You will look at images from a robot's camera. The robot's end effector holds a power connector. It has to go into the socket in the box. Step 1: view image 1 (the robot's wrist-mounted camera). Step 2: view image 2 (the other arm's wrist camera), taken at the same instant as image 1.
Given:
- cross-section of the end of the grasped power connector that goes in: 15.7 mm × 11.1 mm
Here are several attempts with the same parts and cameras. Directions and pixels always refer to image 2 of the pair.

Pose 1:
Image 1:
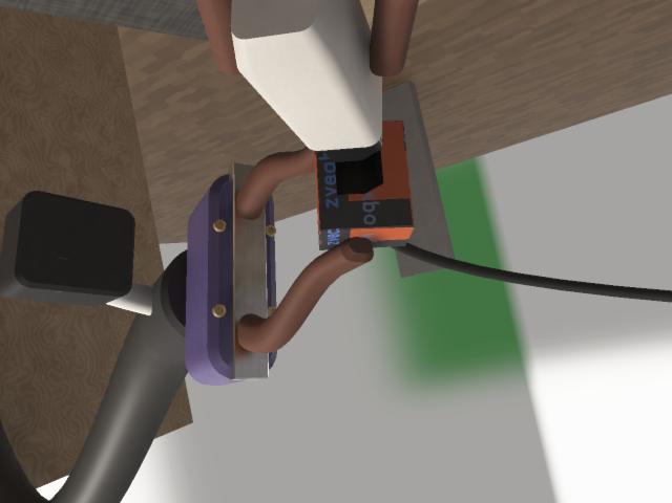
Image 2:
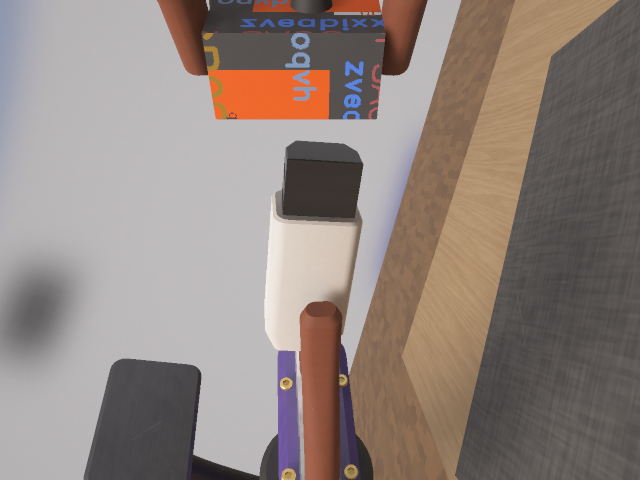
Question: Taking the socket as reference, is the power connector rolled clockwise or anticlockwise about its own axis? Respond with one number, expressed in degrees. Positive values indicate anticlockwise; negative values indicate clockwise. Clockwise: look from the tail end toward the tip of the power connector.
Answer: -5
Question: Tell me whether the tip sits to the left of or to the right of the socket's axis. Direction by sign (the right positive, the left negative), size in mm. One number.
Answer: 2.2
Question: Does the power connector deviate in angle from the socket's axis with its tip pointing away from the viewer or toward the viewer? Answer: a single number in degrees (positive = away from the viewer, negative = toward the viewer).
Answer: 16
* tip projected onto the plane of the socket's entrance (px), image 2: (323, 91)
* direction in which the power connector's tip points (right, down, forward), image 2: [0.10, -0.86, -0.51]

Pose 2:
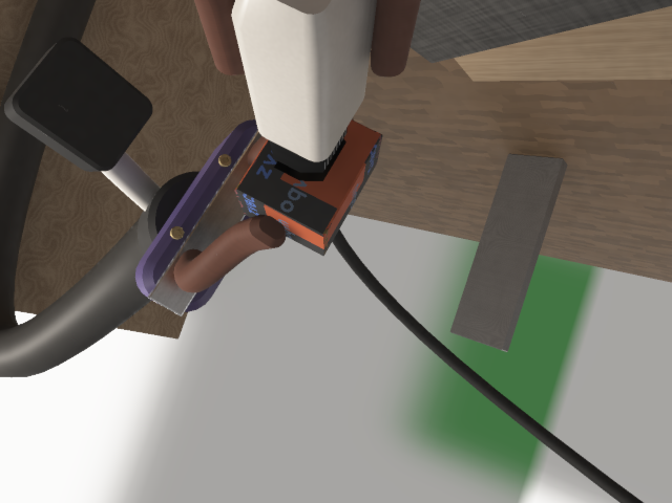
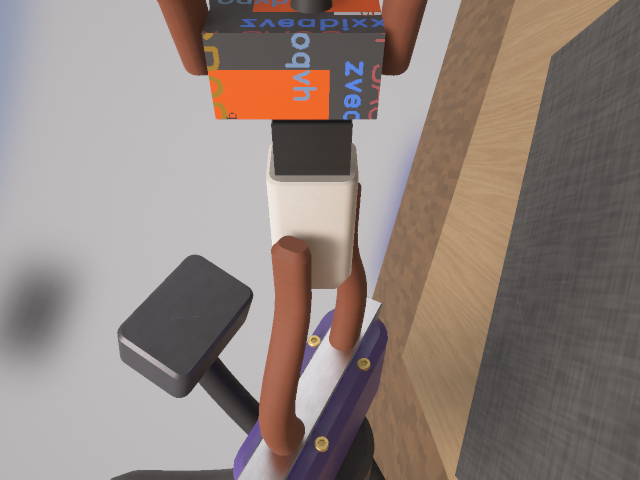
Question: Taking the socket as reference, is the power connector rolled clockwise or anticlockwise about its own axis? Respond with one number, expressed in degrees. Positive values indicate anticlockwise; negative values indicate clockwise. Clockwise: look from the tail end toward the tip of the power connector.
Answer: 0
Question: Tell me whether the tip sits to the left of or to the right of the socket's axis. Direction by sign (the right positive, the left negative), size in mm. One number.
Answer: 0.0
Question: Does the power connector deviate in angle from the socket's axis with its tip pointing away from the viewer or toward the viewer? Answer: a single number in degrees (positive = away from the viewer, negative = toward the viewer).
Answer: 0
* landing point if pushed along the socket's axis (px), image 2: (311, 88)
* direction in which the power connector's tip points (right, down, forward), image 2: [0.00, -0.68, -0.73]

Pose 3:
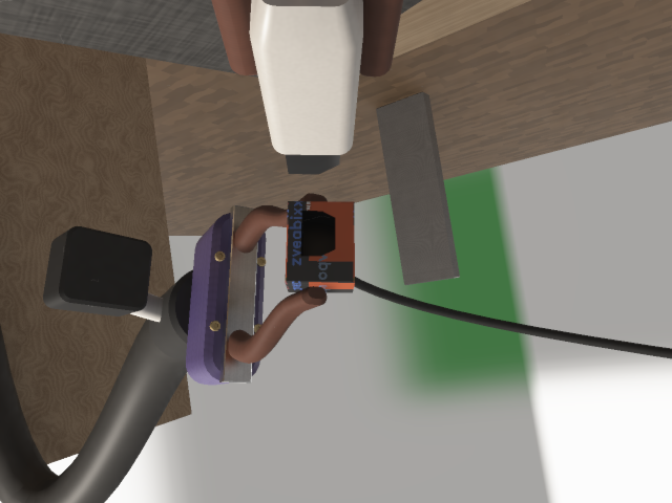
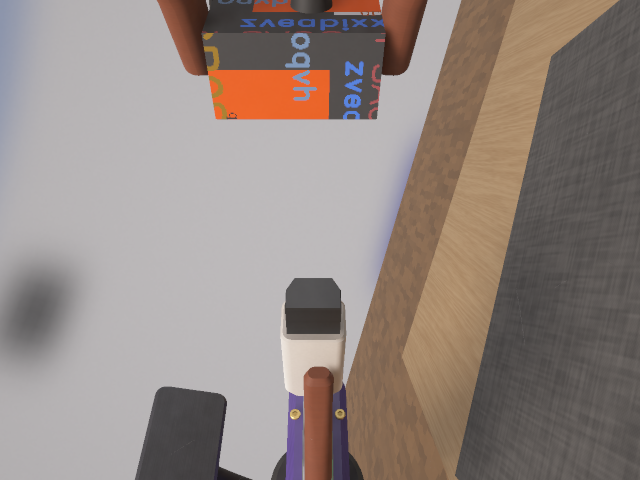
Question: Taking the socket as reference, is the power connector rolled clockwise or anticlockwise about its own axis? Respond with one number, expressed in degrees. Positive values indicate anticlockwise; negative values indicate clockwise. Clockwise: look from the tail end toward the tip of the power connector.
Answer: 0
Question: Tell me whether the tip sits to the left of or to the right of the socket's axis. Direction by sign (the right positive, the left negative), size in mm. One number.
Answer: 0.0
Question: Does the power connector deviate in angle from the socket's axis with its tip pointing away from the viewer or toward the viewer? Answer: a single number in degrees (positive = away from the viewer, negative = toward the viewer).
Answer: 0
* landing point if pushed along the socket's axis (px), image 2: (312, 88)
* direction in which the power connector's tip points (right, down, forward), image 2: [0.00, -0.68, -0.73]

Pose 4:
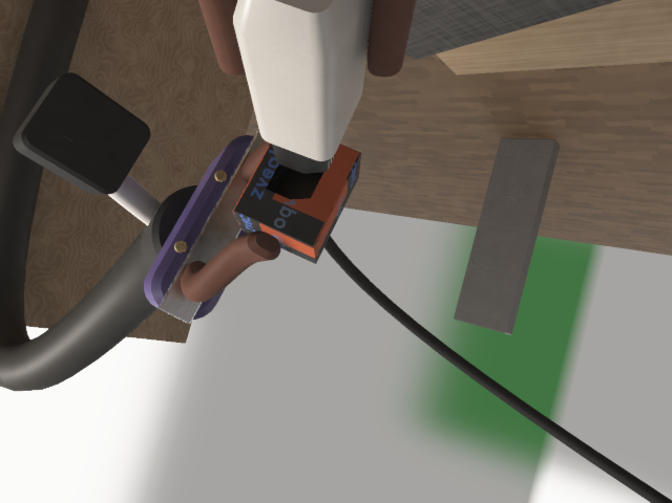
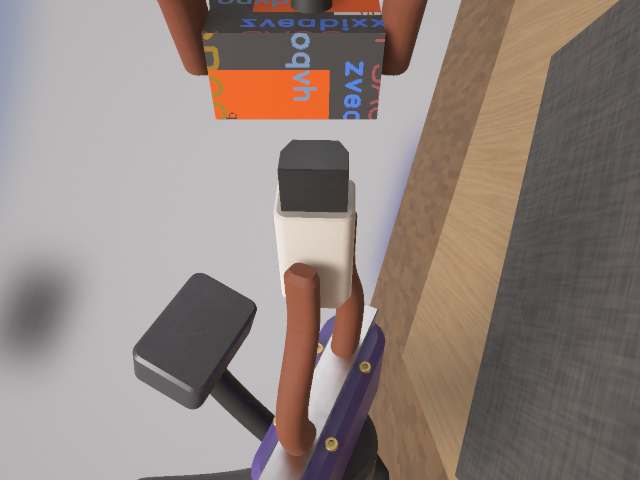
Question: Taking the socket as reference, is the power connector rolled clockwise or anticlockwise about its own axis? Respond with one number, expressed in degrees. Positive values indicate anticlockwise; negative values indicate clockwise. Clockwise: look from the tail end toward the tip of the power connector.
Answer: 3
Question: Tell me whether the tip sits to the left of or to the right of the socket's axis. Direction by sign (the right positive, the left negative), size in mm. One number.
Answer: 0.4
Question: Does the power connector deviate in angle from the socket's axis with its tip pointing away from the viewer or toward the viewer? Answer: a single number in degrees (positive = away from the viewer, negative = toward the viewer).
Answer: 0
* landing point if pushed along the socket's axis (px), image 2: (314, 77)
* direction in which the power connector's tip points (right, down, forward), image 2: [-0.02, -0.68, -0.73]

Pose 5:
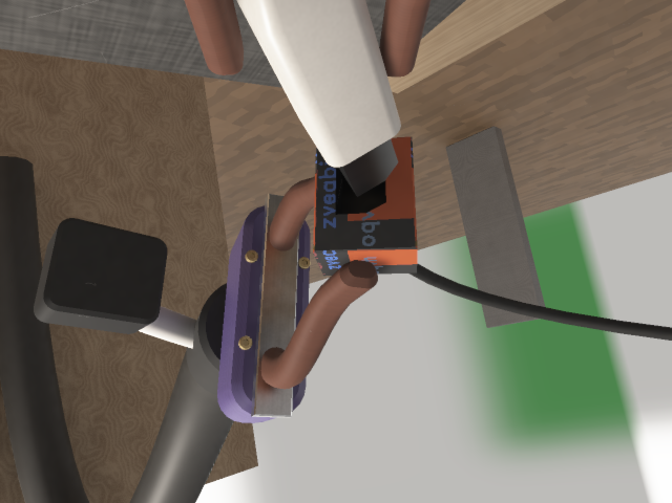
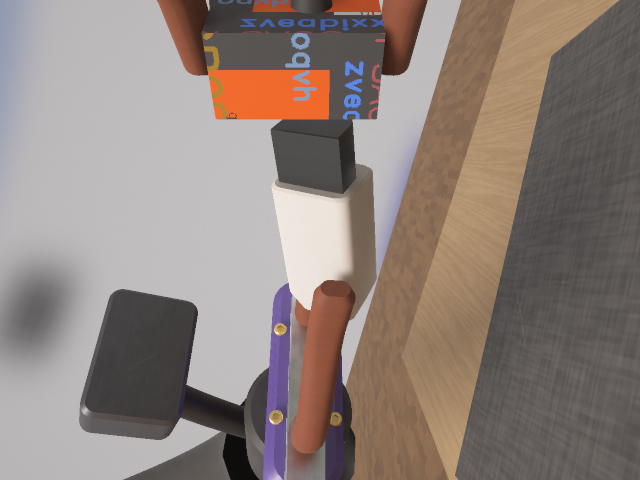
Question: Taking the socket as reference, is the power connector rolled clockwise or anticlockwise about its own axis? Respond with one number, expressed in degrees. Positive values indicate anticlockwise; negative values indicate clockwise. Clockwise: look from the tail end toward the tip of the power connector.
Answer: 28
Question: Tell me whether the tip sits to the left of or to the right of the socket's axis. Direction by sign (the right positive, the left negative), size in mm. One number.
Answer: 0.8
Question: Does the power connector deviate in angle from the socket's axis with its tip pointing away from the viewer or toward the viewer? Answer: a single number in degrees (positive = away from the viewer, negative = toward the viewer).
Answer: 9
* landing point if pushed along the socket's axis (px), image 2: (316, 85)
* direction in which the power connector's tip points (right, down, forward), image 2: [-0.10, -0.79, -0.60]
